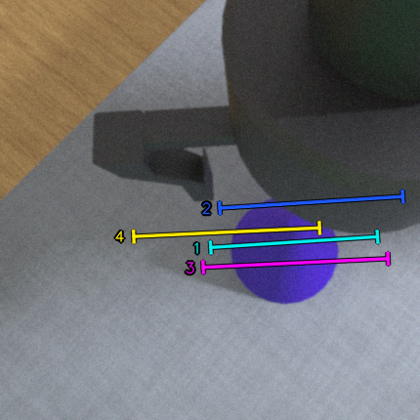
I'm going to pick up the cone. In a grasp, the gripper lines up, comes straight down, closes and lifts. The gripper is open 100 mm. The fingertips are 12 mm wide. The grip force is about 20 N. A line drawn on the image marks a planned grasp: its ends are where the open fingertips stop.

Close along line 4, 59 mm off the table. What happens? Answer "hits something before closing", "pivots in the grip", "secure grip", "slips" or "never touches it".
secure grip
